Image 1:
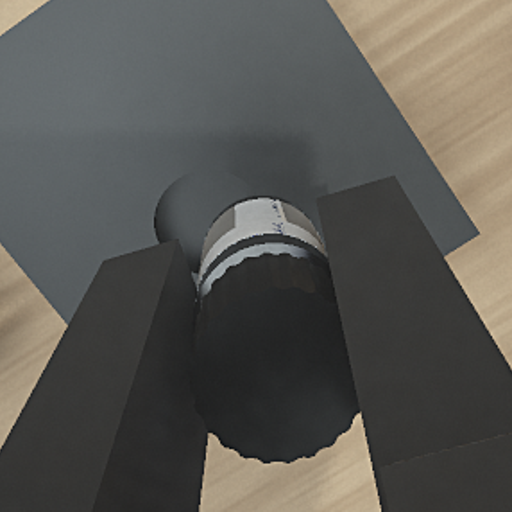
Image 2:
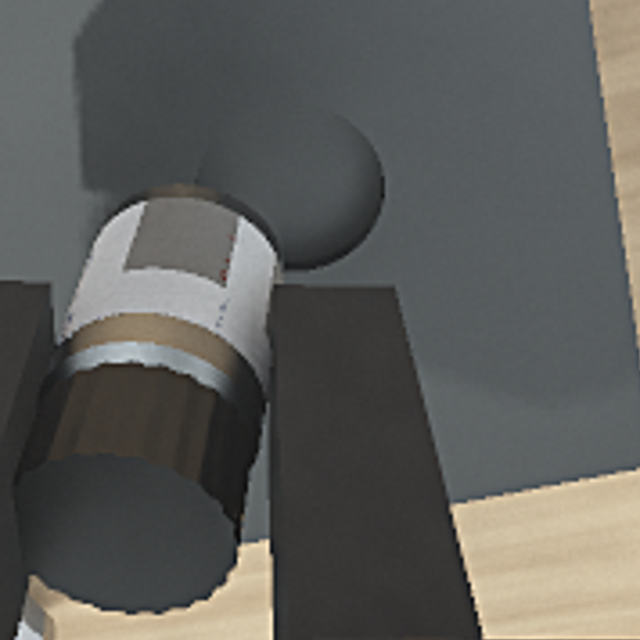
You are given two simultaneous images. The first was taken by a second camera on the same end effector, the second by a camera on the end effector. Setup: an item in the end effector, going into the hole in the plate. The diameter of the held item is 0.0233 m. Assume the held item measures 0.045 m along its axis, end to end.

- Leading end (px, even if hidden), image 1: [261, 250]
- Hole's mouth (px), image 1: [209, 223]
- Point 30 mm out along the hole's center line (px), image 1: [196, 289]
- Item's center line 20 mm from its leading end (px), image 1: [267, 291]
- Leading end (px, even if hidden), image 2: [191, 255]
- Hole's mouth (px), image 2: [290, 191]
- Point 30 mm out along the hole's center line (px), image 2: [291, 307]
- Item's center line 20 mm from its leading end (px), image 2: [164, 360]
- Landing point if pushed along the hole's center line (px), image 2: [202, 183]
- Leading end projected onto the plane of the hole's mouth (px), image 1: [260, 211]

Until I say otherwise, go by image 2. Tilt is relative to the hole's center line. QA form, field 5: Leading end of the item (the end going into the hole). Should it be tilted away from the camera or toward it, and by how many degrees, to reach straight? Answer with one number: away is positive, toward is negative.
6°

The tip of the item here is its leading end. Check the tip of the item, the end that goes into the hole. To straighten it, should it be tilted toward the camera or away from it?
Away from it

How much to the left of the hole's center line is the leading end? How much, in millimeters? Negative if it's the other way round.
+12

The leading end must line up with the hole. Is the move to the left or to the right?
Right

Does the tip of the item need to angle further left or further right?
Further left

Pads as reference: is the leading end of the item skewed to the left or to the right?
Right

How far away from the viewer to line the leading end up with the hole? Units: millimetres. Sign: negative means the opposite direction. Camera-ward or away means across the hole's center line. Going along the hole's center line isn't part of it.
0

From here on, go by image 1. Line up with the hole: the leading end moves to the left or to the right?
Left
